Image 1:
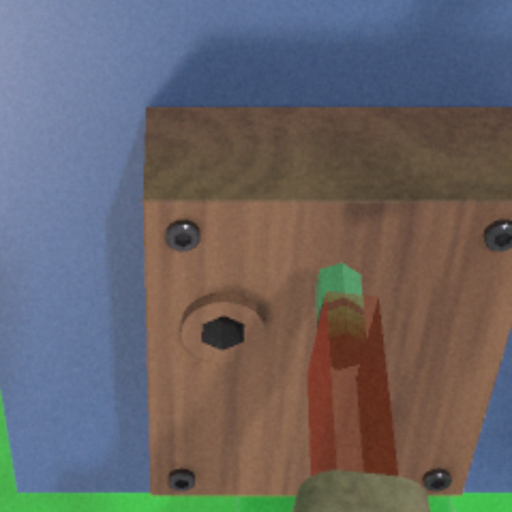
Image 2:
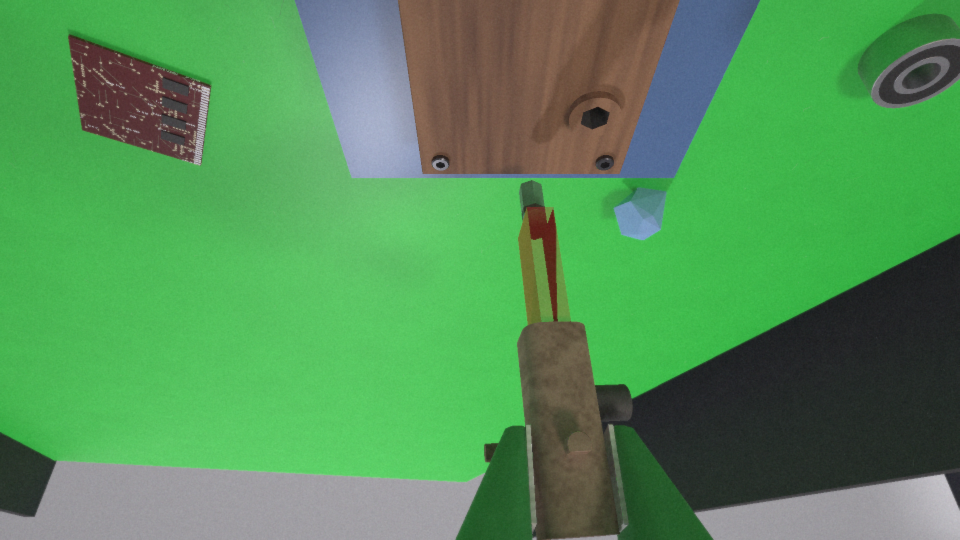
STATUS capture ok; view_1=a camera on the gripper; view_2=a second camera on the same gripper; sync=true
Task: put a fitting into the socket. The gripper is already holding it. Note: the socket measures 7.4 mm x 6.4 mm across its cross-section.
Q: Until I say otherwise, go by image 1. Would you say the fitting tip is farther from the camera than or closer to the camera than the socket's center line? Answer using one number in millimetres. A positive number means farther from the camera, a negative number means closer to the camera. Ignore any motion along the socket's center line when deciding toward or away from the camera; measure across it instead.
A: -14.7

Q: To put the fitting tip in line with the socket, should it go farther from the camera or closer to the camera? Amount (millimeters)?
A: Farther, 14.7 mm

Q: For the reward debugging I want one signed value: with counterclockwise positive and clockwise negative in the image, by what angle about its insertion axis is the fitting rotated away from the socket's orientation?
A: -5°

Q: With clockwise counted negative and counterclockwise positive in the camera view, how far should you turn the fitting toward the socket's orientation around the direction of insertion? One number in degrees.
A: +5°

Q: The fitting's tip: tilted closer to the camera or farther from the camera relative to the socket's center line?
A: Farther

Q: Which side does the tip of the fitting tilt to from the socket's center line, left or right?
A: Right

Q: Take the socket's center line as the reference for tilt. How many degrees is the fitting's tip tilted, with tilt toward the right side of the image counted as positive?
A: 3°
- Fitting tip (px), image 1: [337, 280]
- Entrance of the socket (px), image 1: [223, 333]
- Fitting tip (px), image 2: [529, 187]
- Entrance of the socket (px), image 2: [595, 118]
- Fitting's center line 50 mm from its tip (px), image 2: [554, 372]
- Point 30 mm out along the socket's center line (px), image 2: [611, 219]
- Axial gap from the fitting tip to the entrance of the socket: 7.3 mm
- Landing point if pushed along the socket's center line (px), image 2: [528, 165]
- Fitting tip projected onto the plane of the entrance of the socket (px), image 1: [332, 245]
